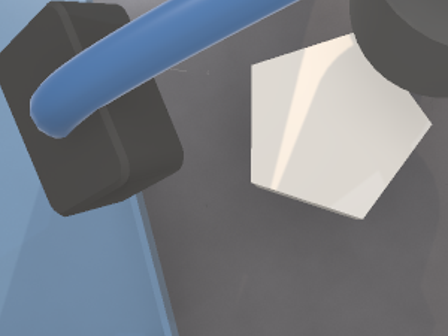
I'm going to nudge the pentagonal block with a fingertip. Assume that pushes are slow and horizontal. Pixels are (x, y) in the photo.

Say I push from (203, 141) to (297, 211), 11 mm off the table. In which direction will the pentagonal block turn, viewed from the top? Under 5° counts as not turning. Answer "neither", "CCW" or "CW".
CCW
